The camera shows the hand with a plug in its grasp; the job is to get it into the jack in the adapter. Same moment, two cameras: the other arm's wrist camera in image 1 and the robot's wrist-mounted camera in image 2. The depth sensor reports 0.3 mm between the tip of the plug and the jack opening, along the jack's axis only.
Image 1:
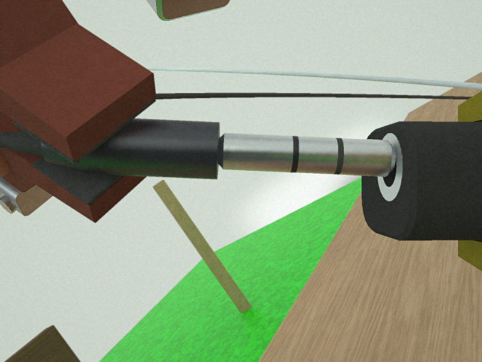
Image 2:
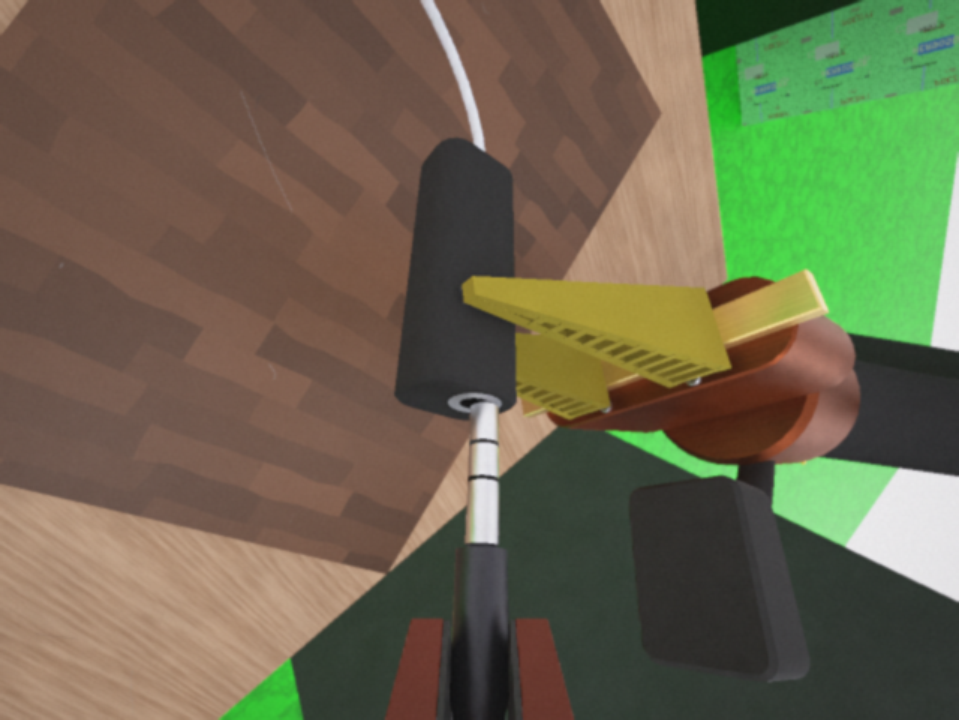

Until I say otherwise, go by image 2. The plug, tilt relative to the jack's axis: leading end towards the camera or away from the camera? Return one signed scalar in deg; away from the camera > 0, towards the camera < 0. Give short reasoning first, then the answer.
If it were straight, the plug would be seen about 69° from end-on
It's seen about 66° from end-on
Its rear end leans 69 - 66 = 3° towards the camera, so its leading end points away from the camera
Final answer: 3

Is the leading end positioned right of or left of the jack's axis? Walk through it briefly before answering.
Leading end at [484, 404], jack at [474, 403]
Gap along the axis ≈ 0.3 mm
Pushed straight in, it lands at [484, 403]
Its miss has a component of 9.8 px right
Scale that way ≈ 4.46 px/mm
Offset = 9.8 / 4.46 = 2.2 mm
Final answer: right

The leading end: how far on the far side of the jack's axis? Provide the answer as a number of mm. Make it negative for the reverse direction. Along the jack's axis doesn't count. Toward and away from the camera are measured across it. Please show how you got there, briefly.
Image 2: leading end at [484, 404], jack at [474, 403]
Image 1: leading end at [391, 158], jack at [389, 167]
Let g be the gap along the axis, d the offset away from image 2's camera, and s the offset to the right in image 2
s ≈ 2.2 mm
In image 2 it looks 0.2 mm out along the axis: 0.93 g + 0.36 d = 0.2
In image 1 it looks -1.5 mm across the axis (down is positive): 0.77 d - 0.63 s = -1.5
Solving: g = 0.3 mm, d = -0.1 mm
Final answer: -0.1
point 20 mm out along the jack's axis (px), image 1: [276, 167]
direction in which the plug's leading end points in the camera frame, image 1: [1.00, 0.04, 0.02]
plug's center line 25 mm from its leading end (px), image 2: [482, 522]
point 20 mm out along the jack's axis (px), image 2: [472, 495]
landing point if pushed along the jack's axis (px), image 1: [392, 158]
